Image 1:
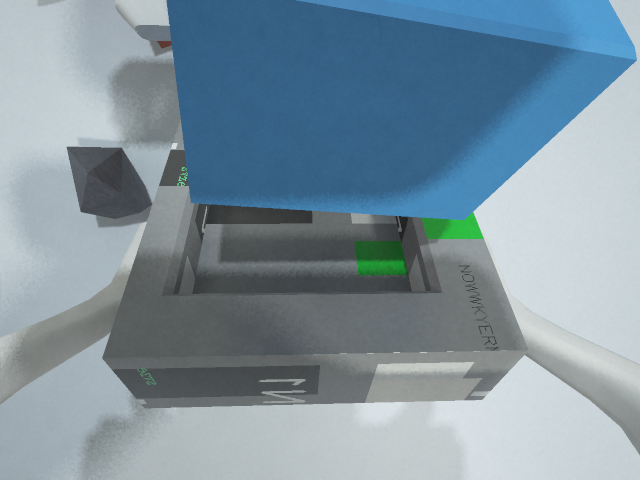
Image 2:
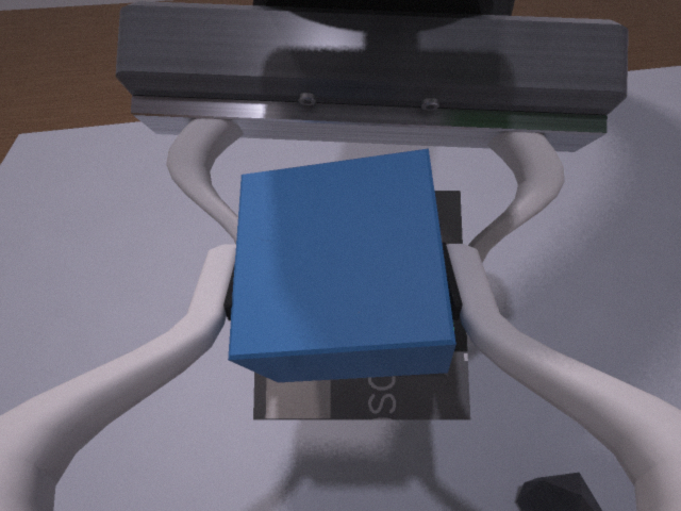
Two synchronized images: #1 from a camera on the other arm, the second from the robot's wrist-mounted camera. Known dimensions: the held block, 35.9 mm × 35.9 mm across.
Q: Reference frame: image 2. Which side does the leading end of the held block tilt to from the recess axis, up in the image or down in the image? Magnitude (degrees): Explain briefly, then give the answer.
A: Leading end at [356, 297]
20 mm back along its center line: [341, 263]
If it were straight, that would be at [360, 289]
The difference has a component of 26.9 px up in the image
At about 5.41 px/mm, that's 26.9 / 5.41 = 5.0 mm
Its rear end leans asin(5.0 / 20) = 14° that way, so its leading end points down in the image
Answer: down, 14°
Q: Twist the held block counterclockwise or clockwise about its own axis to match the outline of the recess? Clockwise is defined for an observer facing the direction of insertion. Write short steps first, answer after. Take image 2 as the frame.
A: Across its leading end, its midline runs from [283, 304] to [434, 291]
Matched to the recess, that would run from [283, 300] to [434, 294]
So it's rolled about 3° counterclockwise
Answer: clockwise
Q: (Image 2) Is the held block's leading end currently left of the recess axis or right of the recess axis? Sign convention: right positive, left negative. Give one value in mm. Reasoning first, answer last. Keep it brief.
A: Leading end at [356, 297], recess at [368, 298]
Gap along the axis ≈ 16.8 mm
Pushed straight in, it lands at [354, 302]
Its miss has a component of 13.3 px left
Scale that way ≈ 3.76 px/mm
Offset = 13.3 / 3.76 = 3.5 mm
Answer: -3.5
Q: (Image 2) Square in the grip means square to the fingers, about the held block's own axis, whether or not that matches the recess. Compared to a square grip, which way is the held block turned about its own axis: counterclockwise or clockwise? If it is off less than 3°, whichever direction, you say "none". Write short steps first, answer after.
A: Across its leading end, its midline runs from [283, 304] to [434, 291]
Square in the fingers, that would run from [283, 302] to [434, 293]
So it's rolled about 2° counterclockwise
Answer: none
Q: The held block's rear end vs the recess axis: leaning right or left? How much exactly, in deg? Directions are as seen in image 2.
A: left, 10°
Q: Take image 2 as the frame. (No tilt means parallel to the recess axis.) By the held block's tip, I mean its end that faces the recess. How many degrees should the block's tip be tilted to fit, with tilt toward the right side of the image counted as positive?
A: -10°
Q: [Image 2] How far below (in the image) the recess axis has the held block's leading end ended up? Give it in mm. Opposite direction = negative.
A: +1.1
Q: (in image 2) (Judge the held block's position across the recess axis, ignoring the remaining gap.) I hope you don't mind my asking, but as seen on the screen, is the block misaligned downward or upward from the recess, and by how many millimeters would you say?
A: Downward, 1.1 mm
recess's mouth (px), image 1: [302, 198]
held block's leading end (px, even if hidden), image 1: [327, 109]
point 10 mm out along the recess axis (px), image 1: [303, 152]
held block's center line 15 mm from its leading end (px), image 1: [357, 14]
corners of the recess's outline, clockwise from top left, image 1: [208, 135], [393, 136], [433, 286], [171, 289]
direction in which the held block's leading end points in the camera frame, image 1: [-0.21, 0.43, 0.88]
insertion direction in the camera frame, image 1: [-0.03, 0.65, 0.76]
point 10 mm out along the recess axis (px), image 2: [370, 295]
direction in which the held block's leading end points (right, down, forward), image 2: [0.18, 0.39, 0.90]
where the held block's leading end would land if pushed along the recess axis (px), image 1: [322, 194]
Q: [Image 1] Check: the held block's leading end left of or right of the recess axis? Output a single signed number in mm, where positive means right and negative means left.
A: +3.5
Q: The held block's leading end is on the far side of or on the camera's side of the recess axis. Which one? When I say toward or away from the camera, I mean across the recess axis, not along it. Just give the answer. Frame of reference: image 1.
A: far side
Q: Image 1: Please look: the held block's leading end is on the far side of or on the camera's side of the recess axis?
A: far side
